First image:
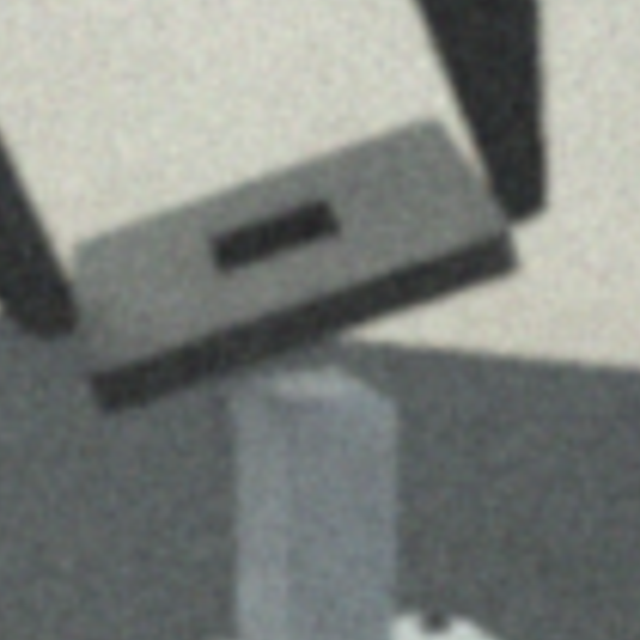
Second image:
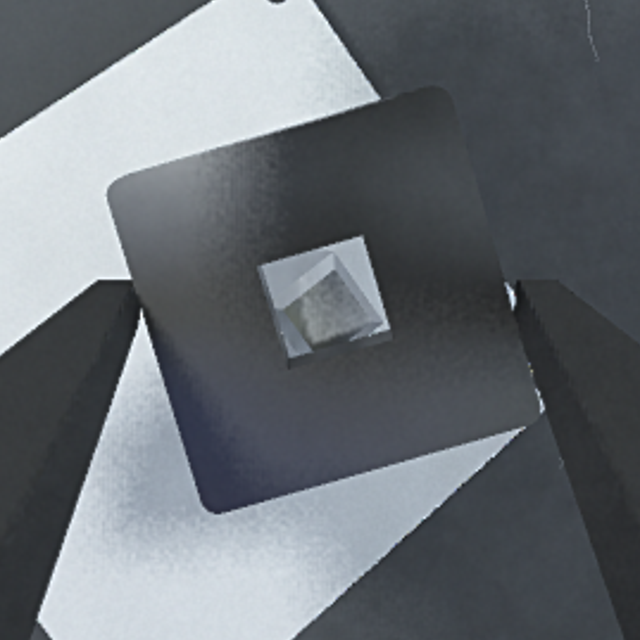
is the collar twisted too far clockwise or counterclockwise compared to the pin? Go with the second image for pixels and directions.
clockwise

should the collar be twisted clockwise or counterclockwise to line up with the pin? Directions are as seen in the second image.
counterclockwise

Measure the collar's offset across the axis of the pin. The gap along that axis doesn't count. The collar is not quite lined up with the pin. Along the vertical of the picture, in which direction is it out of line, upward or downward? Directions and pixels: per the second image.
Upward

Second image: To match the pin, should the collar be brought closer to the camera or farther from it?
Farther

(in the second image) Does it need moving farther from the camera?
Yes.

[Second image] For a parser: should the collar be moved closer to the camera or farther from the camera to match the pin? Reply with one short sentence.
It should be moved farther from the camera.

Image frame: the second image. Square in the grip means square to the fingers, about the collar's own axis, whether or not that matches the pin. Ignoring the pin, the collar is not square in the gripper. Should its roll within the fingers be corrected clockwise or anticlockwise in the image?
Clockwise

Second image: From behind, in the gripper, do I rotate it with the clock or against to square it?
with

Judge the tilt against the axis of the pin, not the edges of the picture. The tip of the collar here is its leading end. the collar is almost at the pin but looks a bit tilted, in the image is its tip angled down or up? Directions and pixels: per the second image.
its tip is angled up.

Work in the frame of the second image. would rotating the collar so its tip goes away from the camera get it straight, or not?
no

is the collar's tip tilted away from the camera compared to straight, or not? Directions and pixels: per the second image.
yes

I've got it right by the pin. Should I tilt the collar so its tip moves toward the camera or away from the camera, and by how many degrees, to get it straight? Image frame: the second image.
Tip toward the camera, 13°
